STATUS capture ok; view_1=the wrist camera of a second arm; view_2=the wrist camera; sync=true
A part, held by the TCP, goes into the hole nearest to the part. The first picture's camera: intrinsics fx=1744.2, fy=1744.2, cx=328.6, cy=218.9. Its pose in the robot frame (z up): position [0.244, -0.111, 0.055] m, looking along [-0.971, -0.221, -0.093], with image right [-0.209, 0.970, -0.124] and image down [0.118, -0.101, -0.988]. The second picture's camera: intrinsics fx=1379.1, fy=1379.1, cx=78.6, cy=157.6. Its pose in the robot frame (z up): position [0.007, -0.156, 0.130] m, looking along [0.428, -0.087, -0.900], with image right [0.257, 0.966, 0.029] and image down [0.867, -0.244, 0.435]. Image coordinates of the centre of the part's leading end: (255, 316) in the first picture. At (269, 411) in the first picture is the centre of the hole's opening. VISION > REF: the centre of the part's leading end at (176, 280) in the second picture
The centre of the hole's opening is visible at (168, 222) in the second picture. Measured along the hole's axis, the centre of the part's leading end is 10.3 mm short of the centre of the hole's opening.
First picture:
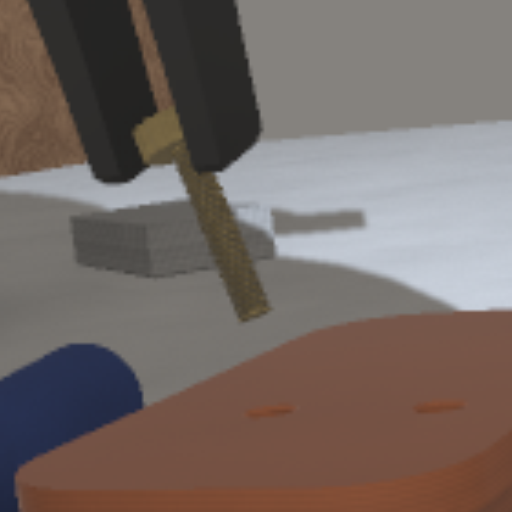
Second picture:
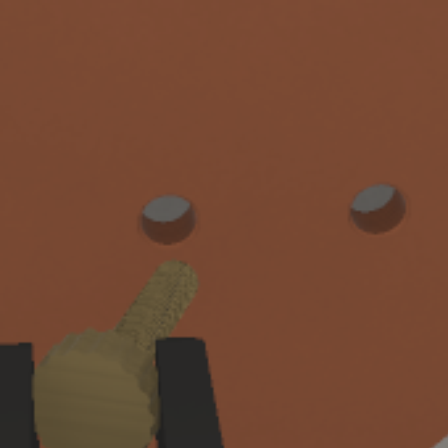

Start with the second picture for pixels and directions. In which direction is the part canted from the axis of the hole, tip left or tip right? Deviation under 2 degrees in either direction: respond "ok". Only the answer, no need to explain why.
Right

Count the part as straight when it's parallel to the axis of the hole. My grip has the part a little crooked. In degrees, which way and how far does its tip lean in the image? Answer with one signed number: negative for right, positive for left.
-19°

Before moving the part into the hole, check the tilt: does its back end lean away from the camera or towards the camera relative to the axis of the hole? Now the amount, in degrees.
Towards, 10 degrees
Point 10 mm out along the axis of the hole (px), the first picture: (257, 318)
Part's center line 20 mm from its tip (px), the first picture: (185, 145)
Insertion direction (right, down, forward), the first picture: [0.12, 0.99, 0.09]
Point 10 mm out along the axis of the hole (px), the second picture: (179, 278)
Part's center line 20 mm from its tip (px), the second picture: (103, 390)
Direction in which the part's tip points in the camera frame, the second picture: [0.33, -0.32, 0.89]
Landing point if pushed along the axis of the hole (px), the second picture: (166, 222)
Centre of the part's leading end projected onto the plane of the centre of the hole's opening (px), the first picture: (268, 411)
